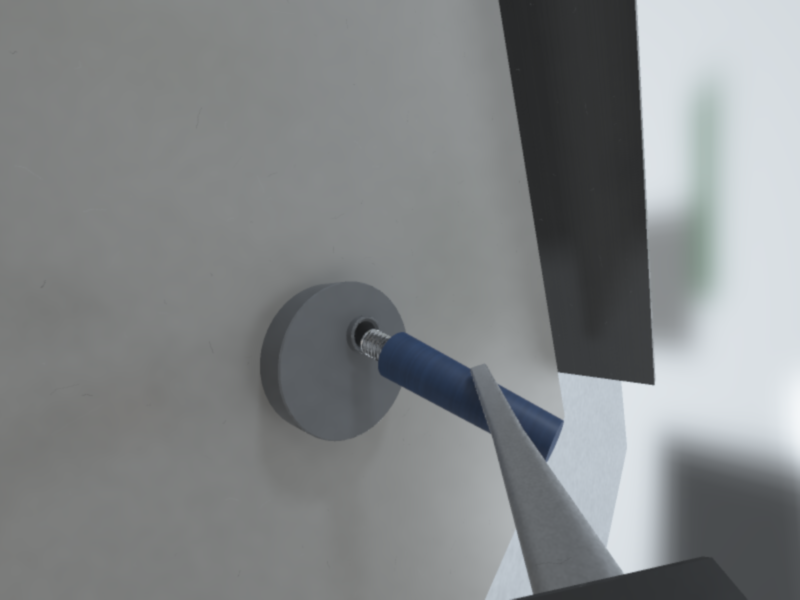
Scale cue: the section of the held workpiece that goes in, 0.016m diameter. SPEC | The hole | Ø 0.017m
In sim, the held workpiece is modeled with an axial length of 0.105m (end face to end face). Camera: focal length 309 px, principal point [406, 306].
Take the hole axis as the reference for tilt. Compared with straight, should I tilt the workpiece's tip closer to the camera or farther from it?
Farther from the camera.

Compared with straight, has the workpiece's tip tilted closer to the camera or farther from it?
Closer to the camera.

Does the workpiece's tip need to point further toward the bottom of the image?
Yes

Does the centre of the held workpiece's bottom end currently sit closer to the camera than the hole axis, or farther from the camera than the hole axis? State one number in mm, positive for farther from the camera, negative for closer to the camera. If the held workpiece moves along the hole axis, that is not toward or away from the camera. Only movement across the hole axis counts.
-0.9
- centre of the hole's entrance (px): [367, 335]
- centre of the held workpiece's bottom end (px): [369, 341]
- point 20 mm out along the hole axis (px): [390, 337]
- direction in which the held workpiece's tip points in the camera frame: [-0.75, -0.30, 0.59]
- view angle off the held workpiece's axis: 50.5°
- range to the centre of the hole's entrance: 18.7 cm
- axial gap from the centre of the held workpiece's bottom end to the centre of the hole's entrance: 4.2 mm
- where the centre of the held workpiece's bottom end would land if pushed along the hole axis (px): [365, 340]
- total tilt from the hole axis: 18.4°
